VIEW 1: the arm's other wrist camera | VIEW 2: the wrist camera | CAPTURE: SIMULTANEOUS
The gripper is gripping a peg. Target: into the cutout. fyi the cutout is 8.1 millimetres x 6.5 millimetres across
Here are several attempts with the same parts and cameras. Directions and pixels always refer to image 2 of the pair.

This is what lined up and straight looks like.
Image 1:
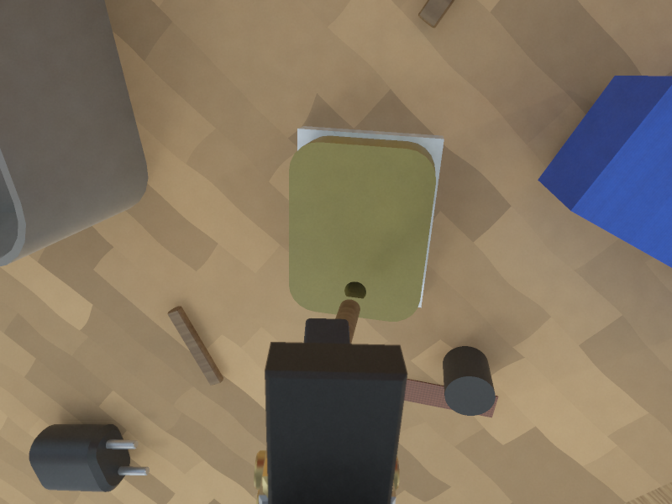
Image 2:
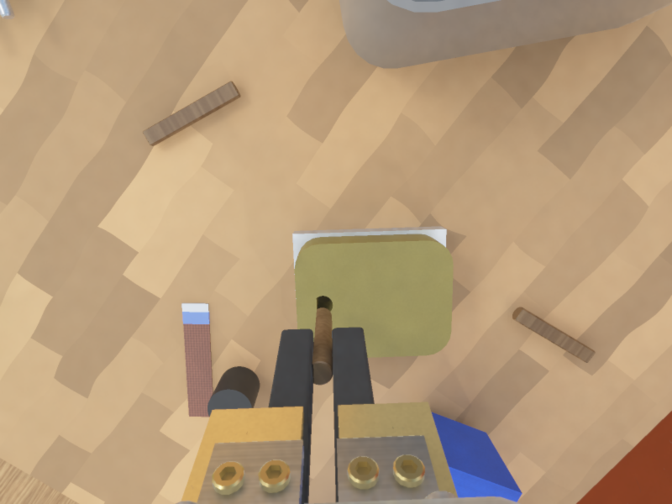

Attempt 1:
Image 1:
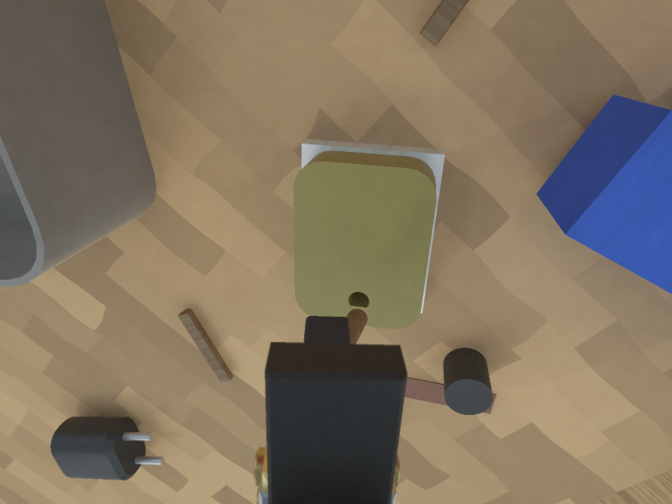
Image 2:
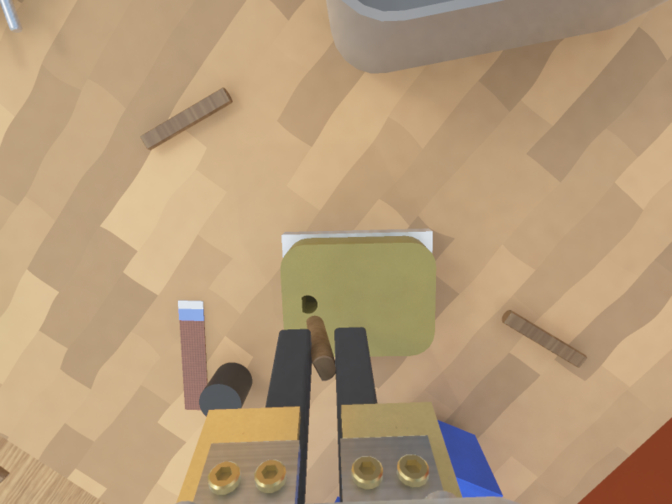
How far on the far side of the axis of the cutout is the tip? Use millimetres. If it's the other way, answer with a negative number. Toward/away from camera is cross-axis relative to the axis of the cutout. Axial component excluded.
+0.6
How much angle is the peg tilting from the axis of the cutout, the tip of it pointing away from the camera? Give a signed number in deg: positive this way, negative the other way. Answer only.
+8.0
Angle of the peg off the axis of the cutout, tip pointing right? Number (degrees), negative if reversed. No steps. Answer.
-6.6
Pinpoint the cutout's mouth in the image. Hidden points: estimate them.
[308, 304]
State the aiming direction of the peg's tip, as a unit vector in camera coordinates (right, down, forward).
[-0.11, -0.10, 0.99]

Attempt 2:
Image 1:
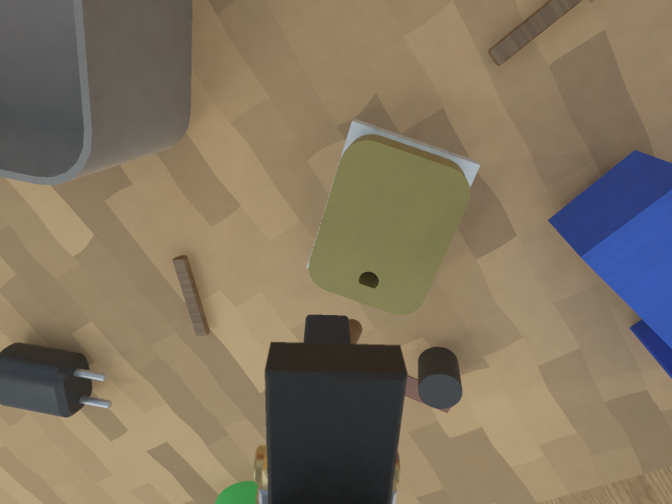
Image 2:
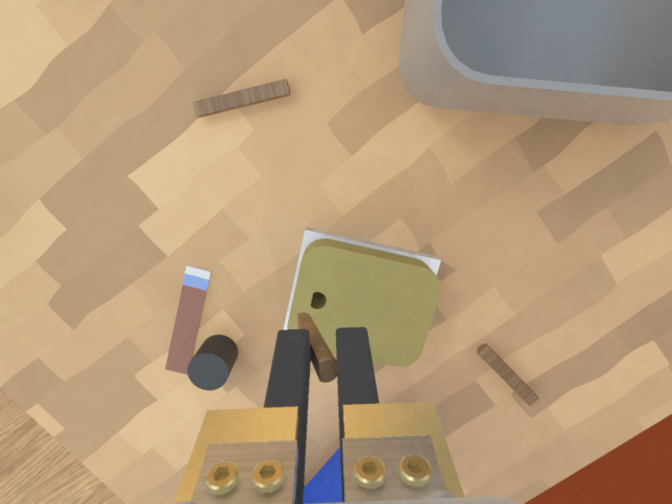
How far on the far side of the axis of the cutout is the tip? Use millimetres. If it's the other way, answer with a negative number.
-1.8
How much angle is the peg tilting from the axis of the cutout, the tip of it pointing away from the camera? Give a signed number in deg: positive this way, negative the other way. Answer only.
+6.1
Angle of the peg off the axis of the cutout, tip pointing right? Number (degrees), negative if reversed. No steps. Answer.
-12.0
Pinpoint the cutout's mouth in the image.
[317, 300]
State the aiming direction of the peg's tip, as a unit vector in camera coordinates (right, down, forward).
[-0.23, -0.15, 0.96]

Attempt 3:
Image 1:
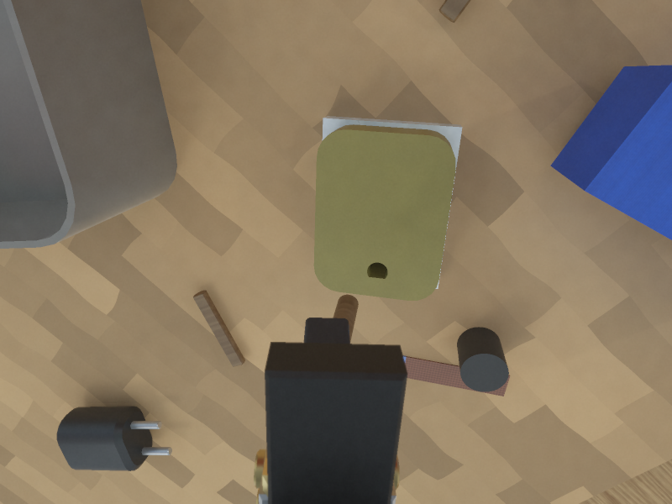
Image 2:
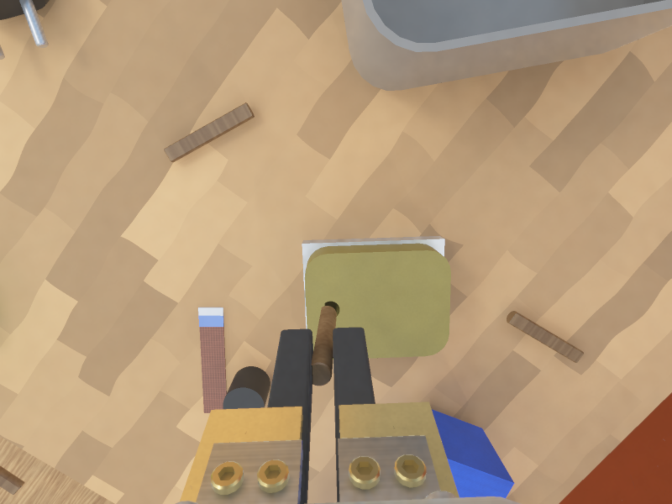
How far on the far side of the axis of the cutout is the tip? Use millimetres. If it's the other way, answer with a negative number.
-7.3
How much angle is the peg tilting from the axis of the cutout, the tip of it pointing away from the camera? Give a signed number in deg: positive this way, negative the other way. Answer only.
-1.6
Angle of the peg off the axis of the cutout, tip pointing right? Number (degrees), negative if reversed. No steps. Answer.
+2.8
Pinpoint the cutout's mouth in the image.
[330, 309]
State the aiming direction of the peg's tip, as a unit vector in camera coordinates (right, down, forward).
[0.03, -0.23, 0.97]

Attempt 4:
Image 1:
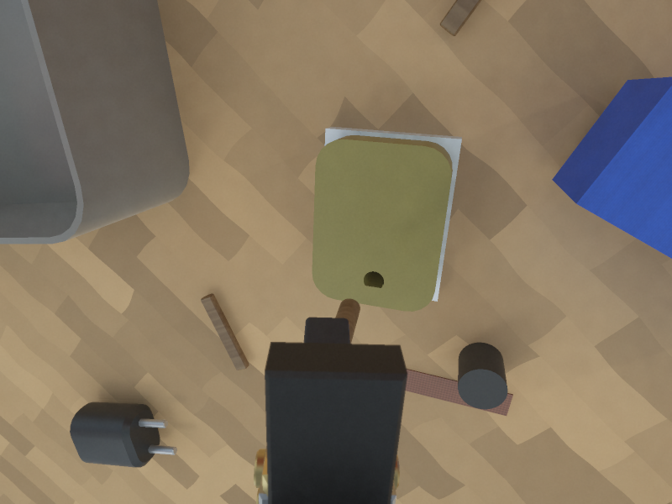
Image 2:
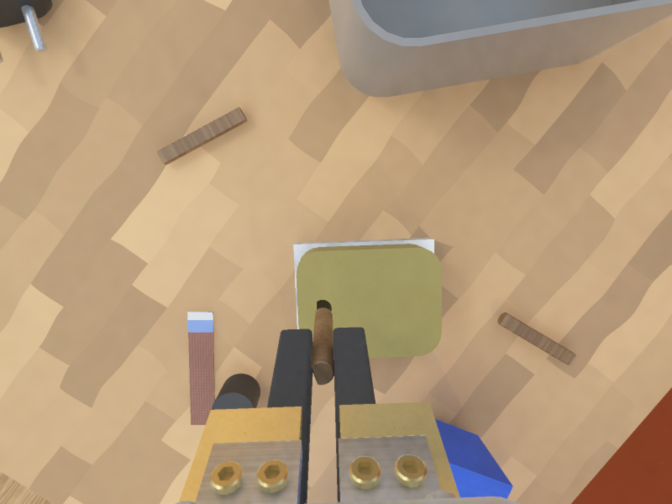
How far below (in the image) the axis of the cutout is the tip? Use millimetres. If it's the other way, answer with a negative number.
-3.5
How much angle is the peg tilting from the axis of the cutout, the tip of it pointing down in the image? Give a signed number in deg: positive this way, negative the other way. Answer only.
-4.9
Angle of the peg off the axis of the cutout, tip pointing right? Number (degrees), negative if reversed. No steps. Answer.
+1.6
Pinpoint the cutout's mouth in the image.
[322, 308]
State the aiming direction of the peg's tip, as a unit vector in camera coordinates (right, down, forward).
[-0.02, -0.20, 0.98]

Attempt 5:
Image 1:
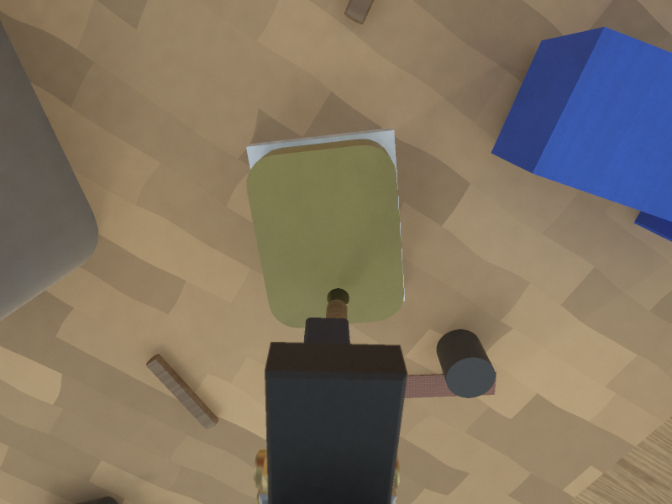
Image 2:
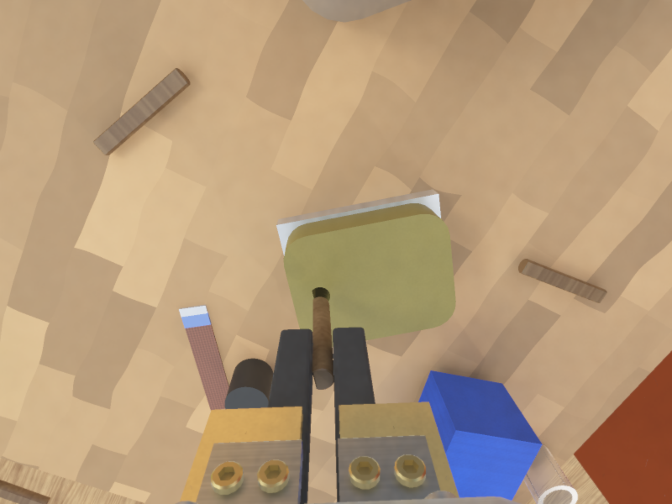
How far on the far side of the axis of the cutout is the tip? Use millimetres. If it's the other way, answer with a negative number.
-0.2
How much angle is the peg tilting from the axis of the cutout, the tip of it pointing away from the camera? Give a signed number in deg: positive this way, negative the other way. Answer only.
0.0
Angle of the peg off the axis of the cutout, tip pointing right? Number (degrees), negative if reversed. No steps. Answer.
-0.1
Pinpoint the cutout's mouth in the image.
[319, 296]
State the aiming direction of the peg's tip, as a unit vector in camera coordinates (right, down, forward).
[-0.05, -0.35, 0.93]
